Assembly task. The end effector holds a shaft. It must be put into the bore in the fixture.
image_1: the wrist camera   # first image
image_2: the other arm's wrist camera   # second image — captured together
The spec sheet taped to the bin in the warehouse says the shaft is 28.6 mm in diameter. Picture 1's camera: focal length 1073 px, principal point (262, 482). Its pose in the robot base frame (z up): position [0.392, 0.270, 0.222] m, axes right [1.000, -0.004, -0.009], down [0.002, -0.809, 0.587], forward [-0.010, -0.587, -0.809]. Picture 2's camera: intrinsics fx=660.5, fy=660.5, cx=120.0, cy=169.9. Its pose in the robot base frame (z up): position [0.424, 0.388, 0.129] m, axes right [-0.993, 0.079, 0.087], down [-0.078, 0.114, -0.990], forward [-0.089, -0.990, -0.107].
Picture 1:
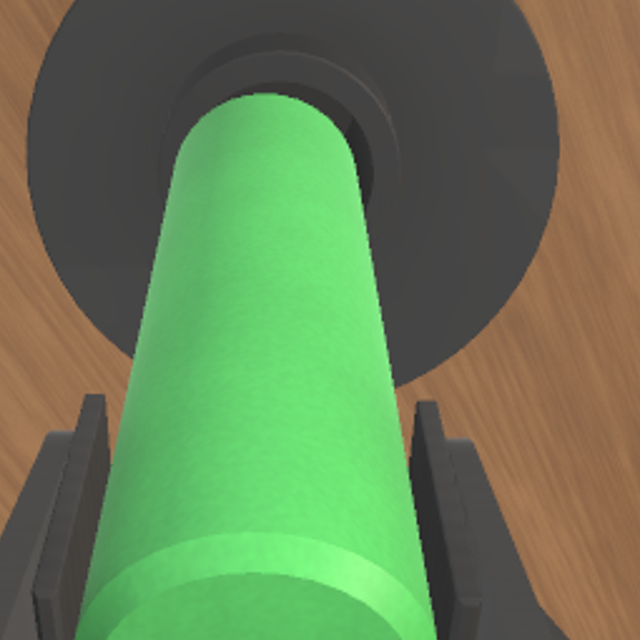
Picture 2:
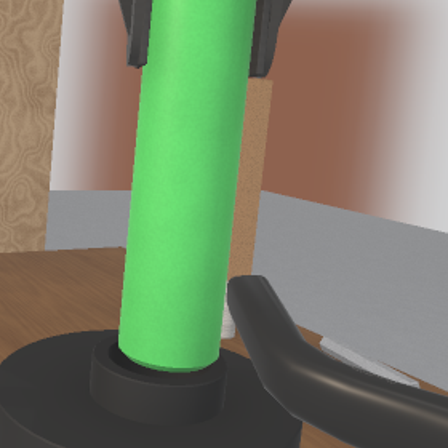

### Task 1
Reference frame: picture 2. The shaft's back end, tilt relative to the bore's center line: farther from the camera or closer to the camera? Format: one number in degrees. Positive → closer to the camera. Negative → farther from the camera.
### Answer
0
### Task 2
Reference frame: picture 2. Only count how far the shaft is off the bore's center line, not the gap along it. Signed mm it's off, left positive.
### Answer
-2.1 mm
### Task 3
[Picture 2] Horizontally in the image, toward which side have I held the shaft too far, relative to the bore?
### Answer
The right.
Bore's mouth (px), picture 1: (279, 178)
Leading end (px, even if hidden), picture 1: (265, 182)
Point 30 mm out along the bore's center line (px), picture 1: (279, 258)
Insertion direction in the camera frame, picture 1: [0.01, -0.59, 0.81]
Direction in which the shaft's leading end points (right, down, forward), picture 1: [0.01, -0.59, 0.81]
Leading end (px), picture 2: (167, 354)
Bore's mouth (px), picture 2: (159, 356)
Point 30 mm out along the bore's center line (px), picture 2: (170, 252)
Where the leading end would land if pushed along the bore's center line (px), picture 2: (167, 356)
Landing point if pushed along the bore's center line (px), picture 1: (265, 181)
